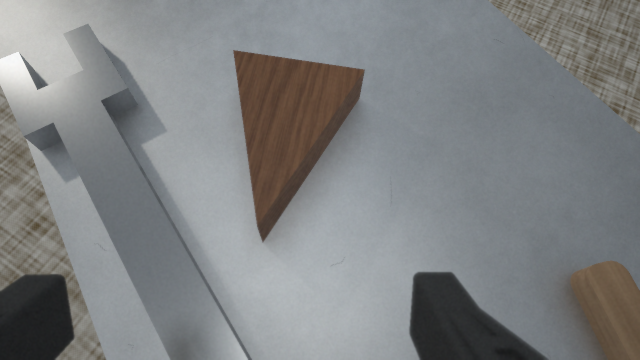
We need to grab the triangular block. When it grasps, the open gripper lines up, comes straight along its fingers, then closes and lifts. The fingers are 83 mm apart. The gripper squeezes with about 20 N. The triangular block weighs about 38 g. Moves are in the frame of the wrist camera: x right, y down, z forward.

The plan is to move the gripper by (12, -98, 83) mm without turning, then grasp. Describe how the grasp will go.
The fingers miss it, and close on air.
